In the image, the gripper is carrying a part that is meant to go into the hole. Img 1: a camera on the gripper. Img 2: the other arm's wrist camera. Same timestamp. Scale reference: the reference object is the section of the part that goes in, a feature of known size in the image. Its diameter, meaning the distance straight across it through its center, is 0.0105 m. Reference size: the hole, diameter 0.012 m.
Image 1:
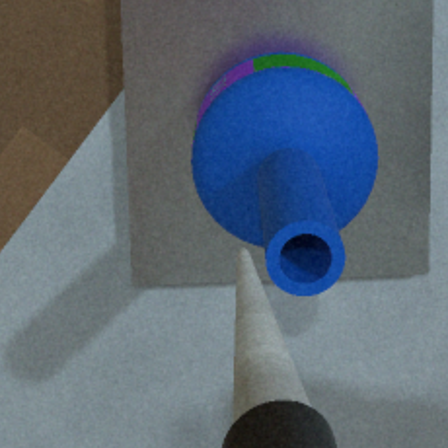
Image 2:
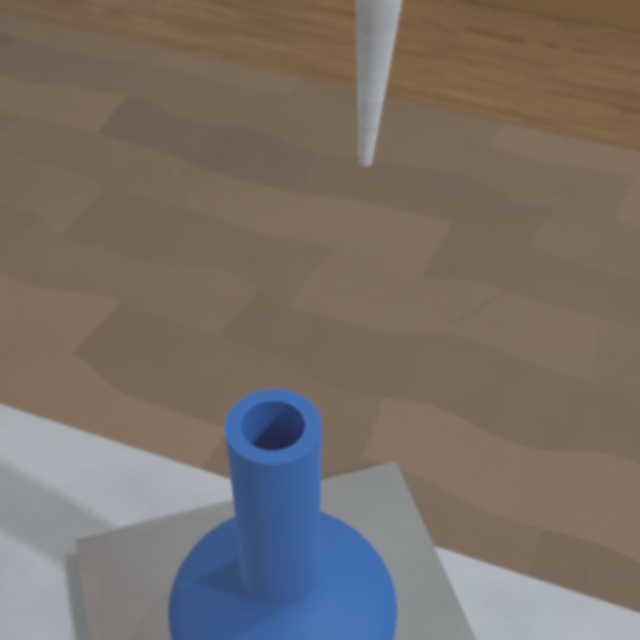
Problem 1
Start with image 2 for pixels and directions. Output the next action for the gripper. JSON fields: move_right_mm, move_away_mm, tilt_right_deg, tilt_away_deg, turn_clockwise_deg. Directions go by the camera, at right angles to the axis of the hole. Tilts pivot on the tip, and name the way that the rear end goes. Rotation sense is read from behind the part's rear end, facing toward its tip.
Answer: {"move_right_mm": -15.6, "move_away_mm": -20.0, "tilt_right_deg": -1, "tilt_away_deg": 3, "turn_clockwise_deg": 0}
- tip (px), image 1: x=243, y=254
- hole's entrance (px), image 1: x=305, y=258
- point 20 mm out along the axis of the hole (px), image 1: x=314, y=300
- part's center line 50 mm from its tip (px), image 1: x=274, y=428
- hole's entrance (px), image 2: x=273, y=425
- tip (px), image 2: x=365, y=161
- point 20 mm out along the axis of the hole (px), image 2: x=269, y=350
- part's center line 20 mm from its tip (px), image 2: x=374, y=46
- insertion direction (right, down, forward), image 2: [0.02, 0.64, 0.77]
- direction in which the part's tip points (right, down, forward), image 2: [0.00, 0.59, 0.80]
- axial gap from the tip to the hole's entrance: 43.5 mm
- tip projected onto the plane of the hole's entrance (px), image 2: x=354, y=348
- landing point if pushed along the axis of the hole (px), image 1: x=239, y=172
